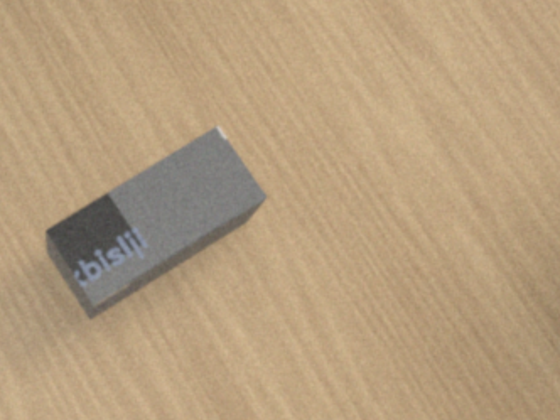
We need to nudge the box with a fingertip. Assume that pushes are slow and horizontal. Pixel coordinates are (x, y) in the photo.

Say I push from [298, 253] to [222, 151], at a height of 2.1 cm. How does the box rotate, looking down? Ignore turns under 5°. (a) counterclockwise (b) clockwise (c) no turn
a
